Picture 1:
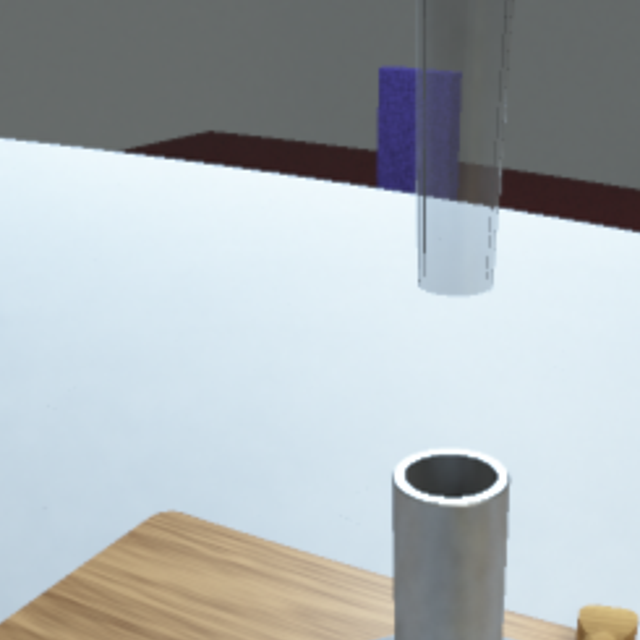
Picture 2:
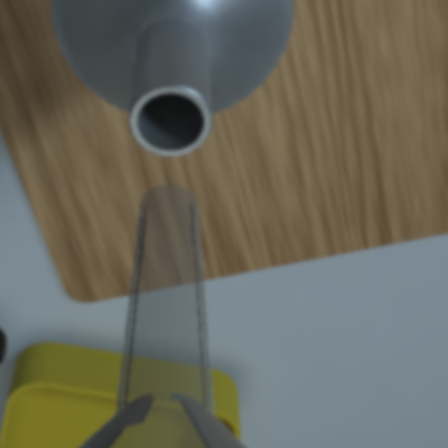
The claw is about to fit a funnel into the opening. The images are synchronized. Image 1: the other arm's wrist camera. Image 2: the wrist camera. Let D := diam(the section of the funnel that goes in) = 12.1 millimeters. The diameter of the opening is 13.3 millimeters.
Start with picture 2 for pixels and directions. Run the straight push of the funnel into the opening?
Yes. It's lined up and straight, so slide it straight in.
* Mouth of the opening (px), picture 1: (451, 475)
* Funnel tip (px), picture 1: (455, 284)
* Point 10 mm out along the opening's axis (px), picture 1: (452, 409)
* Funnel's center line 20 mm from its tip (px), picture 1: (460, 130)
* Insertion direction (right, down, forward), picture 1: [-0.05, 0.92, 0.39]
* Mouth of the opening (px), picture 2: (170, 122)
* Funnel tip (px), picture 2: (168, 208)
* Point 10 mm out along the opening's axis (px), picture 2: (170, 150)
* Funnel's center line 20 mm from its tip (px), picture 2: (167, 292)
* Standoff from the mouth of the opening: 27.6 mm
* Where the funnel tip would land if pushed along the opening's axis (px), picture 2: (170, 122)
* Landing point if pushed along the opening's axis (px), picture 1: (451, 475)
